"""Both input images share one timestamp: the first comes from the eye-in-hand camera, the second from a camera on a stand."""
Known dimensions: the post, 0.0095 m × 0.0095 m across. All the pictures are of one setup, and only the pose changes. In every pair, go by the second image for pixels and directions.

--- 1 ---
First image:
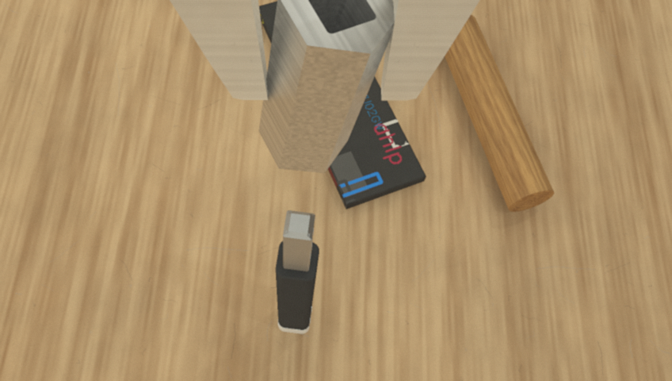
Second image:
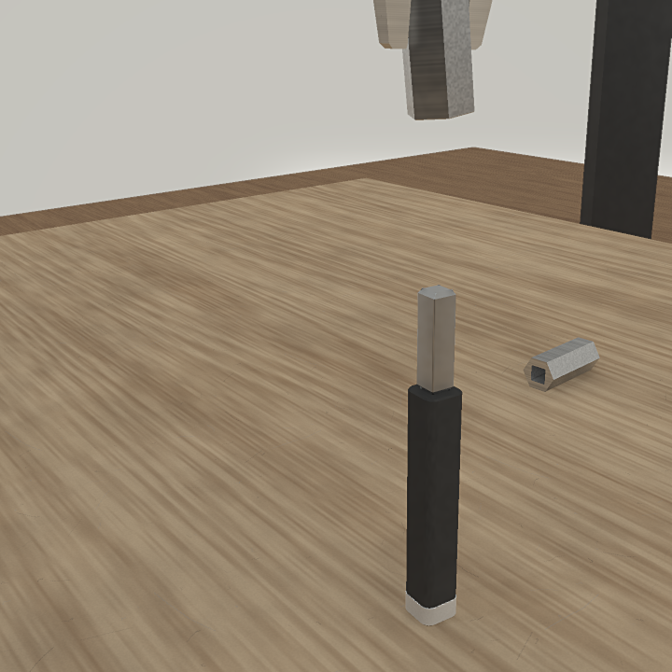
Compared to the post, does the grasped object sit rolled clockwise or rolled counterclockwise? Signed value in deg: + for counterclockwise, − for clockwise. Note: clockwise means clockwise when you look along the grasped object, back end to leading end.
35
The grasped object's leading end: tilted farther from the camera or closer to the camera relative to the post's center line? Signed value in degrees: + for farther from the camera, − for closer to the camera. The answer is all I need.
4
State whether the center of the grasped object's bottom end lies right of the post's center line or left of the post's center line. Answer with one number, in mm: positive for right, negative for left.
0
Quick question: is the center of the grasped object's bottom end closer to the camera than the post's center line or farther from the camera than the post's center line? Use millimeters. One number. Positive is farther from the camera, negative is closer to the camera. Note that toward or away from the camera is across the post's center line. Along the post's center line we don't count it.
0
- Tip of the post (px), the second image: (437, 288)
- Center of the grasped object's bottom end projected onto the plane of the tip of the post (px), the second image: (437, 288)

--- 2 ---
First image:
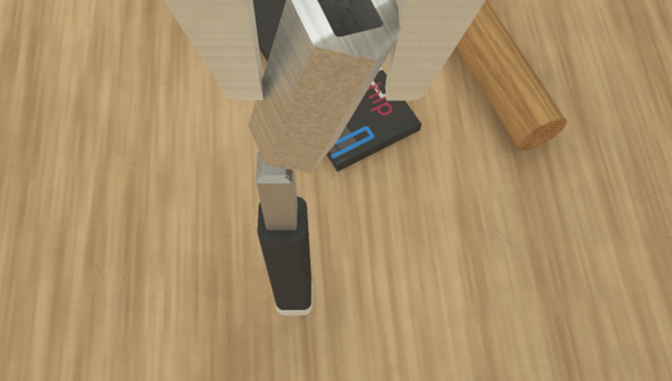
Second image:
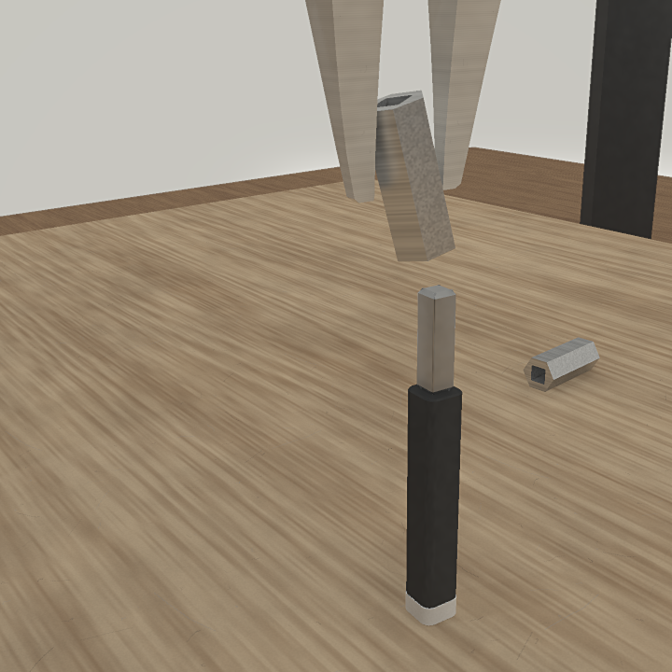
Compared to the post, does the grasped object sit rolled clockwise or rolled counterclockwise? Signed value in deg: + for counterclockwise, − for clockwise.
25
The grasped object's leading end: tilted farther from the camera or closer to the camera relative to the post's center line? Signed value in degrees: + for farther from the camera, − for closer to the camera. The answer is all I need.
7
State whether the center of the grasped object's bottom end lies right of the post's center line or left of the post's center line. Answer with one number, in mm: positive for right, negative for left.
-4
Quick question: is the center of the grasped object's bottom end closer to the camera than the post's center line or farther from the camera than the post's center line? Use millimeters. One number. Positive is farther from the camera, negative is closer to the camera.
-4
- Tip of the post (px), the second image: (437, 288)
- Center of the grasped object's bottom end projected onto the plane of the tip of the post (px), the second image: (425, 292)

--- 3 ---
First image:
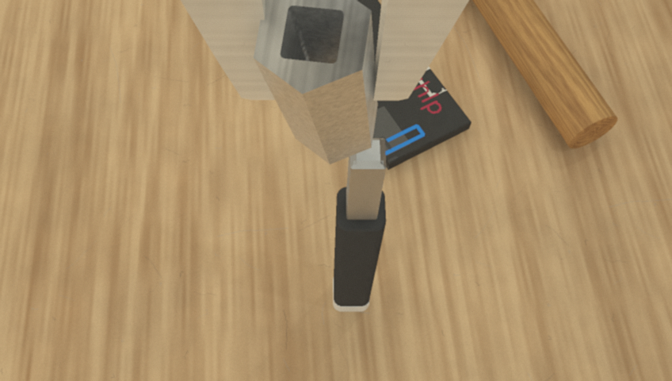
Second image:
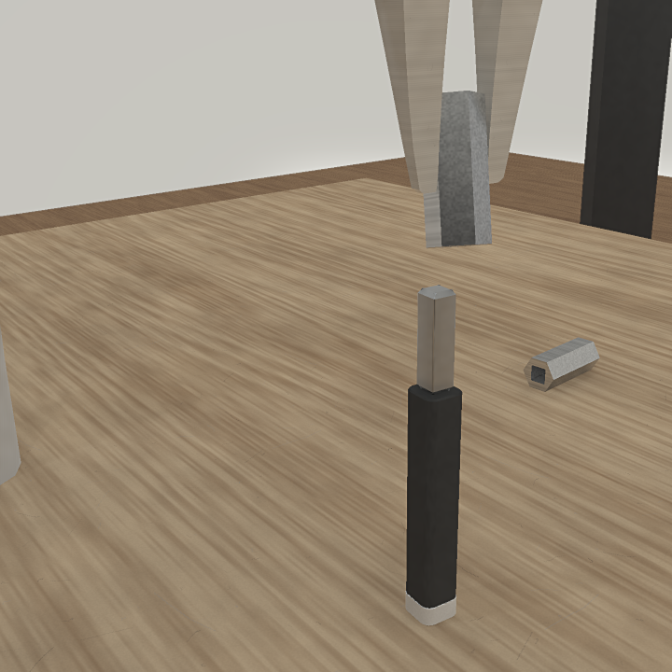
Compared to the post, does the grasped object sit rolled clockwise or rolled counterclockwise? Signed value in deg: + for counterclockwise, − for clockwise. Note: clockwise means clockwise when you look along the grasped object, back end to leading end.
-9
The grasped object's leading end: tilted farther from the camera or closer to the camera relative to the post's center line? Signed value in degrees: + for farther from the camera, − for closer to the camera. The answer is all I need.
-15
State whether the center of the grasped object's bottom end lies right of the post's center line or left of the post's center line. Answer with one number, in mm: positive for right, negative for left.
7
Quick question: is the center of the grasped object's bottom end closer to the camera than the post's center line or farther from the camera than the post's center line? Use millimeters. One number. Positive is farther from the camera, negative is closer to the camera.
5
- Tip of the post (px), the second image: (437, 288)
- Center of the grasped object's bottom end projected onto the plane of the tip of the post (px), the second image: (457, 284)

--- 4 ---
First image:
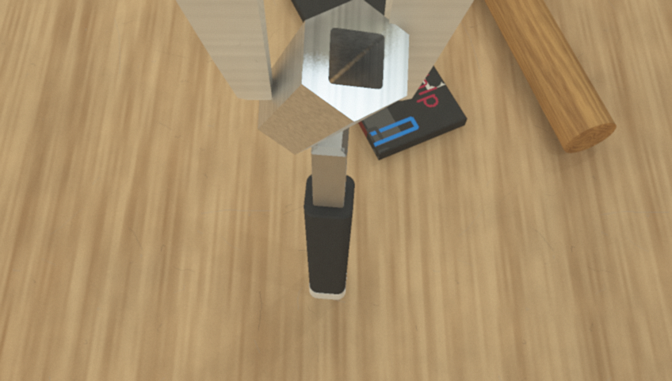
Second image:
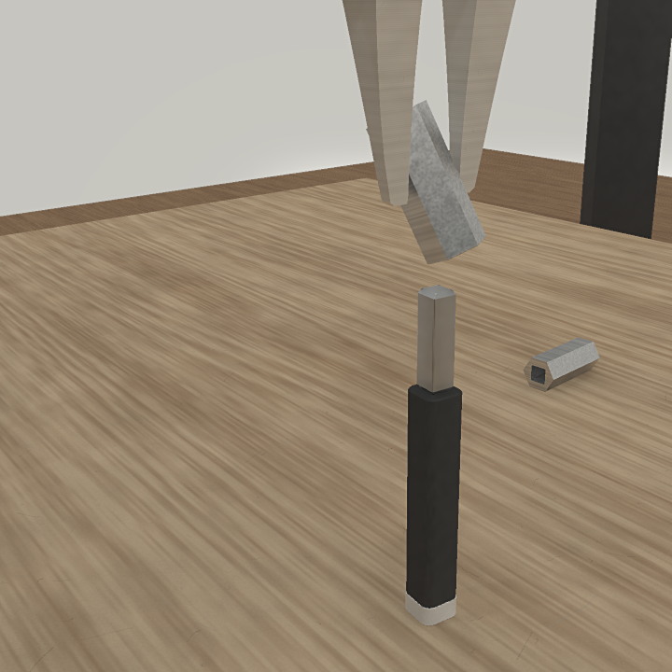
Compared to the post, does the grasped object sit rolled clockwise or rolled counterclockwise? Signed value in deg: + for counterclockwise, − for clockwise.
5
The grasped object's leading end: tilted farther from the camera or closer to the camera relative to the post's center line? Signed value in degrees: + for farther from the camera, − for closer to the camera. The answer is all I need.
-5
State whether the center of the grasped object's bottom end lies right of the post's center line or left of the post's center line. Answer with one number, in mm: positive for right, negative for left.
6
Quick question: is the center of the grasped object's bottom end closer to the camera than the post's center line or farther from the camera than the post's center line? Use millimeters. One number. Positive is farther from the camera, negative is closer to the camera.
5
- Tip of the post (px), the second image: (437, 288)
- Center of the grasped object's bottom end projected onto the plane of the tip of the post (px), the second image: (456, 284)
